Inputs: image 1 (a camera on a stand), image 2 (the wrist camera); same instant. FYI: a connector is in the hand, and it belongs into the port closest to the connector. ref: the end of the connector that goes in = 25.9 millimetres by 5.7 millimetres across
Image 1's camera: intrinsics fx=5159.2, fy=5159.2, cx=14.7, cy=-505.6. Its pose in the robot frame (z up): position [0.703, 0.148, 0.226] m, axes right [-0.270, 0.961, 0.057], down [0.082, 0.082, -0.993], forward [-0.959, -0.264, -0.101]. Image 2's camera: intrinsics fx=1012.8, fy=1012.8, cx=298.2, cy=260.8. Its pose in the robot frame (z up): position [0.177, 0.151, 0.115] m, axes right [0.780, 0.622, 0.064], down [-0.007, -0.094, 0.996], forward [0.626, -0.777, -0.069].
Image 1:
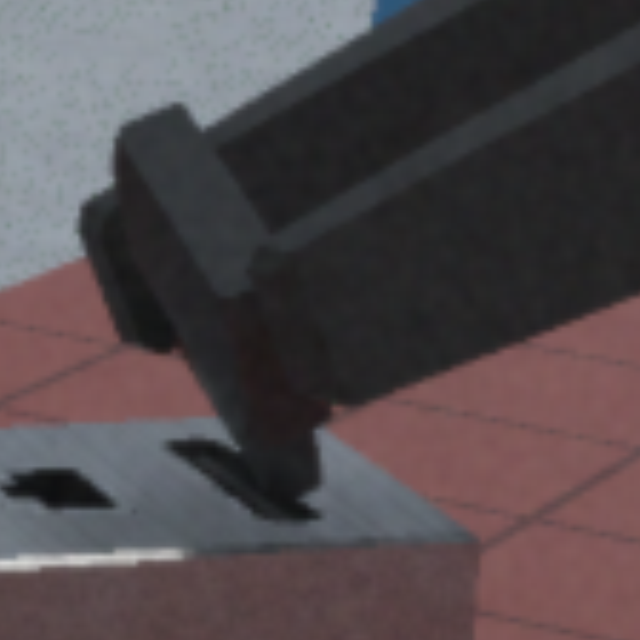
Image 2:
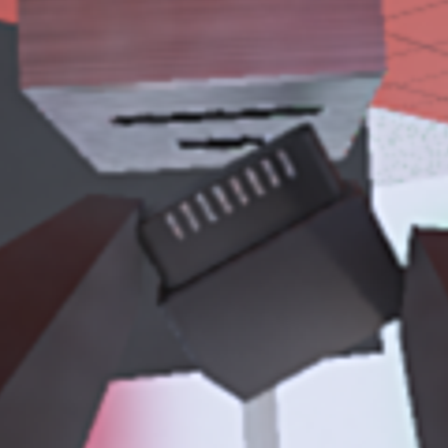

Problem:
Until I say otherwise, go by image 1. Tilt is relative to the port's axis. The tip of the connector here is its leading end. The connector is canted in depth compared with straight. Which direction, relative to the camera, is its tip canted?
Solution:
Away from the camera

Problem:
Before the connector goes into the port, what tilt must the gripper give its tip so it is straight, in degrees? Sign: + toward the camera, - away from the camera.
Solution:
+34°

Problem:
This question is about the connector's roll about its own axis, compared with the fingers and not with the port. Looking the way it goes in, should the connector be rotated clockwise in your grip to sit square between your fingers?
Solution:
No

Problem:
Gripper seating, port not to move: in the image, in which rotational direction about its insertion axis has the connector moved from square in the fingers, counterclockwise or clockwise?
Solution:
Clockwise

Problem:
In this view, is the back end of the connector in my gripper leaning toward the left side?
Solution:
Yes

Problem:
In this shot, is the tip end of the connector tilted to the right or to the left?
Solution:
It's tilted to the right.
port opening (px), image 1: [241, 479]
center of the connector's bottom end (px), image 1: [245, 404]
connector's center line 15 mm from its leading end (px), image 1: [221, 293]
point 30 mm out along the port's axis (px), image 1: [261, 161]
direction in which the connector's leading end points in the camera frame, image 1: [0.17, 0.77, 0.61]
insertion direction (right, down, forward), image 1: [-0.06, 0.99, 0.10]
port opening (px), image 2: [216, 115]
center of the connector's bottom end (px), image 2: [219, 173]
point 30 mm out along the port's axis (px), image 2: [231, 359]
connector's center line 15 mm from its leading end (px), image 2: [276, 272]
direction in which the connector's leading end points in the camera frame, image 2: [-0.46, -0.82, -0.35]
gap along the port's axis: 7.2 mm
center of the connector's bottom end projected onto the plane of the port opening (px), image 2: [216, 115]
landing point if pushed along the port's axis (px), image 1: [240, 479]
